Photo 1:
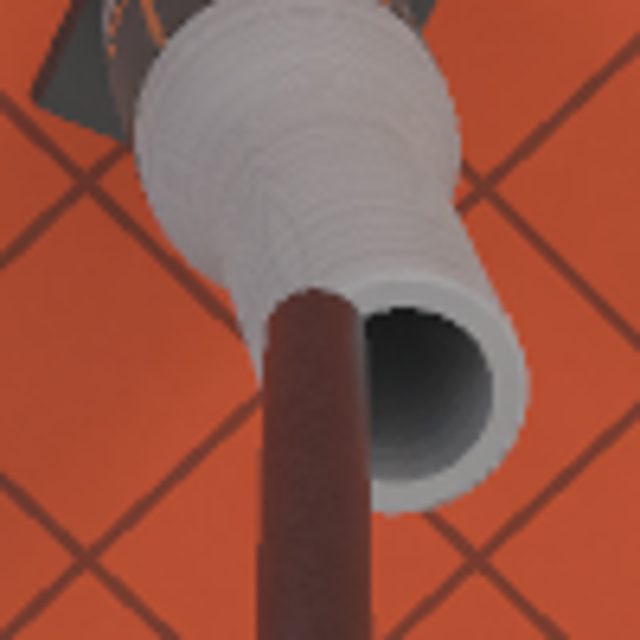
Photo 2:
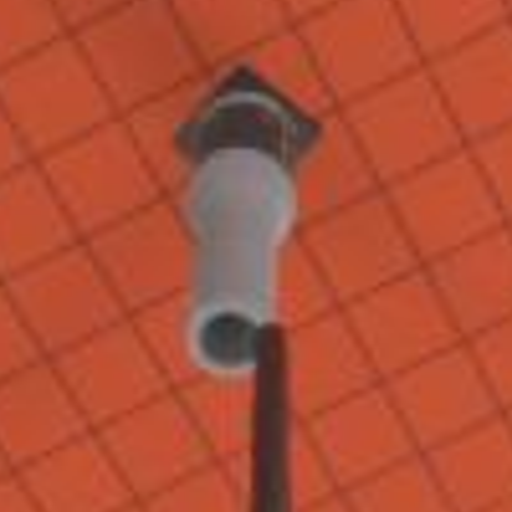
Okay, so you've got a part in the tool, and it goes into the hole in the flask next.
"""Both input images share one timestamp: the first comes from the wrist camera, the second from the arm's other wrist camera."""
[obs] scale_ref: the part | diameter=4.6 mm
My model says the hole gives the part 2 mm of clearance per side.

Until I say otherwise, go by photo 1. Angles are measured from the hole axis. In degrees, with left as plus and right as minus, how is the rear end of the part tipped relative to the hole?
+6°
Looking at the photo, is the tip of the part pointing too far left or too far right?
It's pointing too far right.
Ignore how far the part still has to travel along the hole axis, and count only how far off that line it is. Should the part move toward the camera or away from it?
away
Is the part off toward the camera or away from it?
toward
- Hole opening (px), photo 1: x=401, y=395
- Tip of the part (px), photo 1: x=315, y=336
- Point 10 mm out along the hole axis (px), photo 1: x=430, y=465
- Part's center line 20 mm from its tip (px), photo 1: x=314, y=490
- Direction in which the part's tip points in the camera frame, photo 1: [-0.15, -0.33, 0.93]
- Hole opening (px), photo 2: x=229, y=340
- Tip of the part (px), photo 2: x=270, y=338
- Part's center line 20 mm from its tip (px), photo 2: x=270, y=401
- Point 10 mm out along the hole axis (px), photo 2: x=226, y=377
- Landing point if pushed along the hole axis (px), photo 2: x=271, y=321
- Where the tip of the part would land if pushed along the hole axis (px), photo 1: x=303, y=305
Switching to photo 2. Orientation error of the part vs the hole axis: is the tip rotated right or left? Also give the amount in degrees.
1 degree left
